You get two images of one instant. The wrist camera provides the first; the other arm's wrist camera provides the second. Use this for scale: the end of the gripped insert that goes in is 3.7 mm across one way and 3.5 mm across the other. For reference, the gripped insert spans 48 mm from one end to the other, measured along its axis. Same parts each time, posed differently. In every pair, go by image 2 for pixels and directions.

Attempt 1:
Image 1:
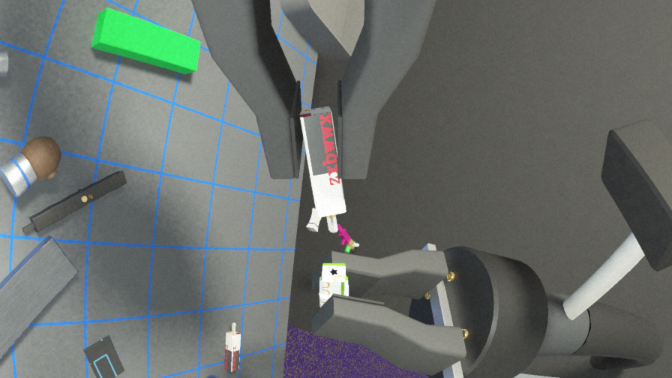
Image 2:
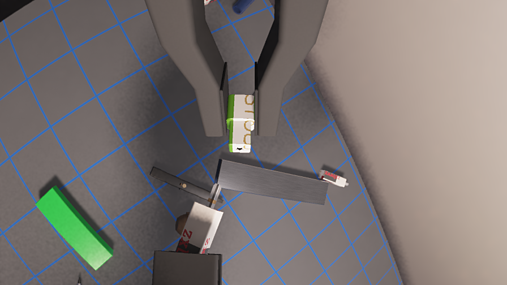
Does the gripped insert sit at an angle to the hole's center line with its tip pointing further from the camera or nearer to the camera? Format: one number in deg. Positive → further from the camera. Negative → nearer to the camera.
-9
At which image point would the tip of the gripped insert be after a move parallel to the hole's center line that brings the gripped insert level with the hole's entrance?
[220, 148]

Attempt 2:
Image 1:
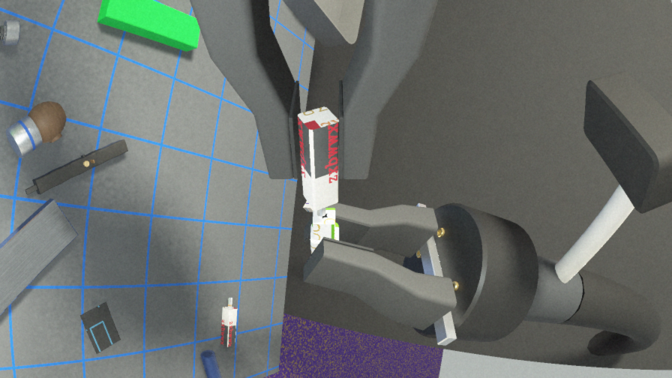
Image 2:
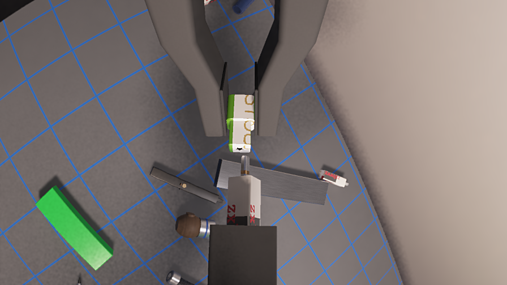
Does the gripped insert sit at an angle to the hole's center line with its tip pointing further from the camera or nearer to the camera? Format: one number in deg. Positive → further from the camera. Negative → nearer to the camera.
0
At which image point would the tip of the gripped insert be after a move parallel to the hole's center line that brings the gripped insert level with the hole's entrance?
[245, 149]

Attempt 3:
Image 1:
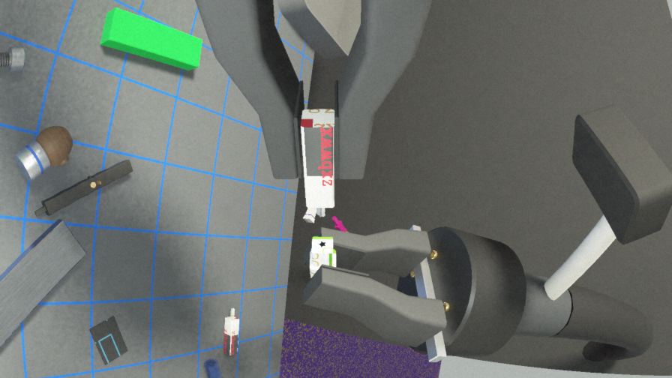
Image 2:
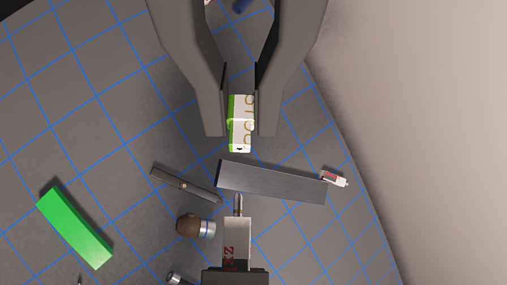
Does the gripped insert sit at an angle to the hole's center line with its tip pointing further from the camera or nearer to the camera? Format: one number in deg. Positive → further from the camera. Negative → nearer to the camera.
0
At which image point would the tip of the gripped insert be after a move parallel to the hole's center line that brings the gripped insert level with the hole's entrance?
[239, 148]

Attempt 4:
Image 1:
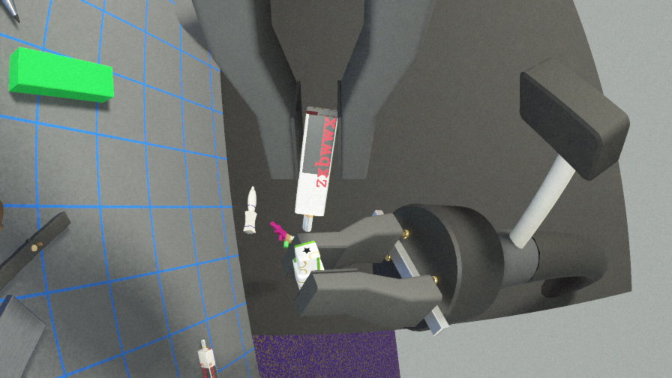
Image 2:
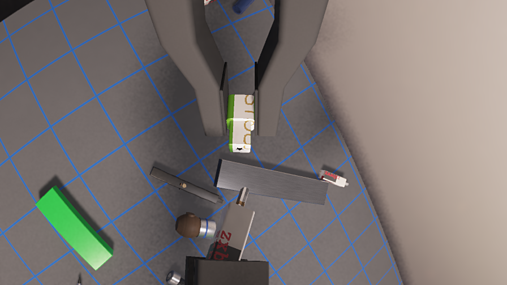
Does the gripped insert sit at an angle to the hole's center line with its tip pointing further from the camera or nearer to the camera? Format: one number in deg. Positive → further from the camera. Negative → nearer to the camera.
14
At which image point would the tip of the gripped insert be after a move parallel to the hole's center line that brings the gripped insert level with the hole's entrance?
[246, 149]

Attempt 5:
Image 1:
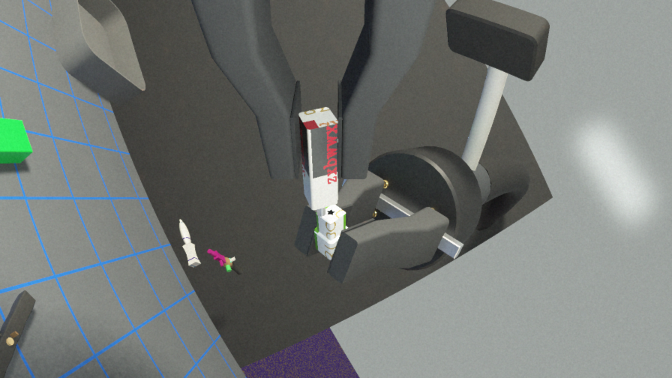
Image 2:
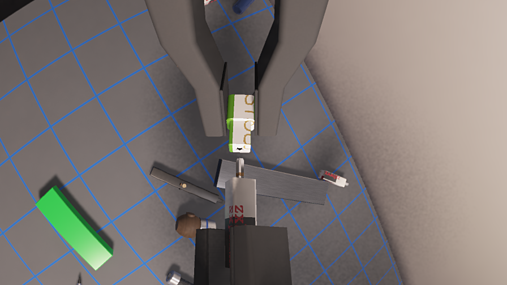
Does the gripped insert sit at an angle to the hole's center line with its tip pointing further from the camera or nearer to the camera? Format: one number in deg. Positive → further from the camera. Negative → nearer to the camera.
0
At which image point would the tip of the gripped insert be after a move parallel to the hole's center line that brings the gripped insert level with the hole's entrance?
[240, 153]
